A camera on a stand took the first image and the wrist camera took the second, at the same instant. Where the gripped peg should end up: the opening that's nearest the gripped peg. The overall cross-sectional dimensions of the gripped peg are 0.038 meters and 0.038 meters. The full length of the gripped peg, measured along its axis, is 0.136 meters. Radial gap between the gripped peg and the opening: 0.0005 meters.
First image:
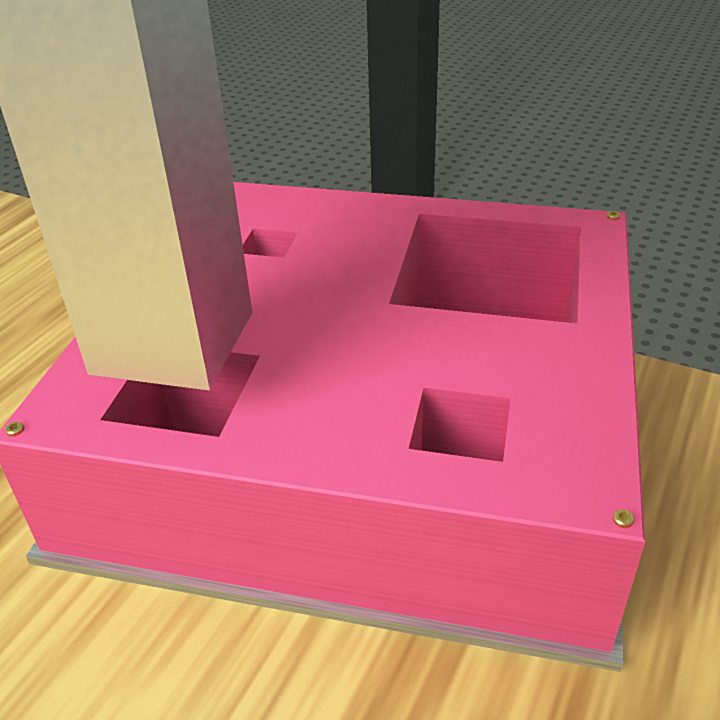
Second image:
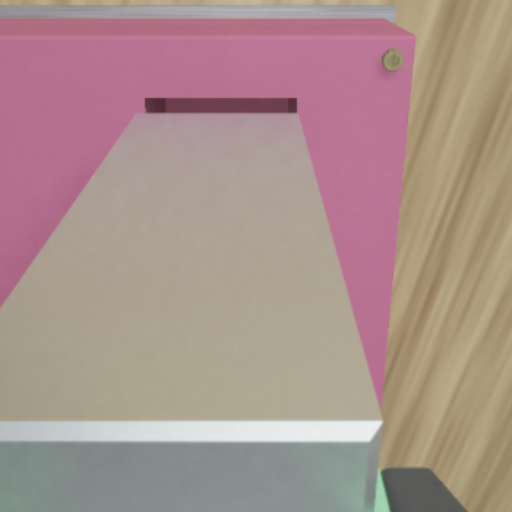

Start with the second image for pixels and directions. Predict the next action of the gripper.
It's lined up and straight, so slide it straight in.
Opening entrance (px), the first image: (183, 386)
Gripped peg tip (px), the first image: (174, 345)
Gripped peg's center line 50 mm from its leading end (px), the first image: (140, 199)
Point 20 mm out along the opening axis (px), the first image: (172, 337)
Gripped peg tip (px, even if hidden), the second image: (218, 191)
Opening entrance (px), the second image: (222, 173)
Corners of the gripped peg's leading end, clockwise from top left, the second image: (142, 117), (292, 117), (289, 259), (151, 259)
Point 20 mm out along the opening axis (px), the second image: (219, 195)
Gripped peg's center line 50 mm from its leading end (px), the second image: (209, 264)
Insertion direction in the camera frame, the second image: [0.00, -0.48, 0.88]
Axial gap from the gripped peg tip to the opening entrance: 0.0170 m
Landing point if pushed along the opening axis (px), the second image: (221, 173)
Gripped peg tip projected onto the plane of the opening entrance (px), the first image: (183, 386)
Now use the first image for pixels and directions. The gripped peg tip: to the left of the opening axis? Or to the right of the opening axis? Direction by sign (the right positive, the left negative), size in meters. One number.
0.0002
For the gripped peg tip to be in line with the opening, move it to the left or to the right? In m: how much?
Left, 0.0002 m
